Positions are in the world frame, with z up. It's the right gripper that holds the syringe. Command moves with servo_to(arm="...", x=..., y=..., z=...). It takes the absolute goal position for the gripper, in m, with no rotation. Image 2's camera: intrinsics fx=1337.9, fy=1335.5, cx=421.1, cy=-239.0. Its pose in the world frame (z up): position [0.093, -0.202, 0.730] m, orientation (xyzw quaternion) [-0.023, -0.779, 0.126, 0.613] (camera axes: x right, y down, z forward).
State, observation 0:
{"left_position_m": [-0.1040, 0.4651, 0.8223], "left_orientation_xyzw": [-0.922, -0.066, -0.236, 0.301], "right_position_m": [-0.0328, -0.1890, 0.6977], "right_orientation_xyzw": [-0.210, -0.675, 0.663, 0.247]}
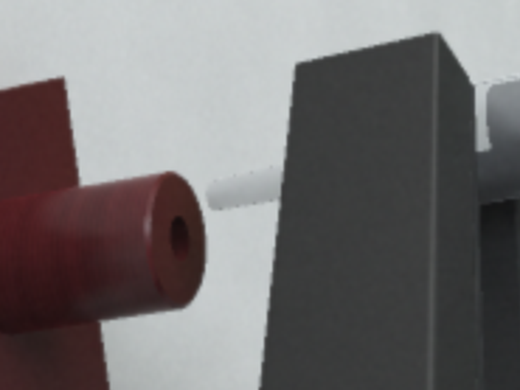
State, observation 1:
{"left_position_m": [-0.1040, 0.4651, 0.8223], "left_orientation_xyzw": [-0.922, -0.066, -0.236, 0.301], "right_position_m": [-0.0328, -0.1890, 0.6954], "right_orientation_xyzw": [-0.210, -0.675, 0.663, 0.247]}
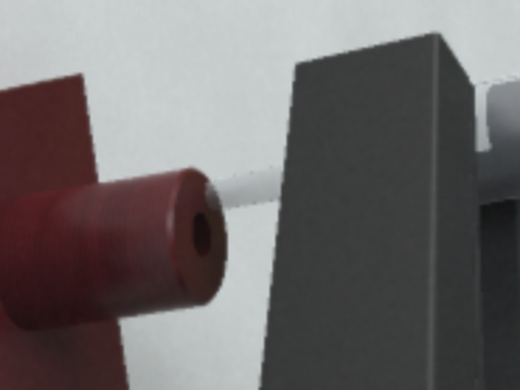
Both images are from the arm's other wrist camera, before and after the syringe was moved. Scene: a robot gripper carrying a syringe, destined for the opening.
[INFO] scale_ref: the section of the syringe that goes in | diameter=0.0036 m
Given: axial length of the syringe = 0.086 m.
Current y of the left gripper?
0.4651
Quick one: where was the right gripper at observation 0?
[-0.0328, -0.1890, 0.6977]
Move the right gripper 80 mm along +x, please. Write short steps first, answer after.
Now at [-0.0328, -0.1890, 0.6954]
Move by [0.0800, 0.0000, 0.0000]
x: -0.0328 + 0.0800 = 0.0472
y: -0.1890 + 0.0000 = -0.1890
z: 0.6954 + 0.0000 = 0.6954
Answer: servo_to(arm="right", x=0.0472, y=-0.1890, z=0.6954)
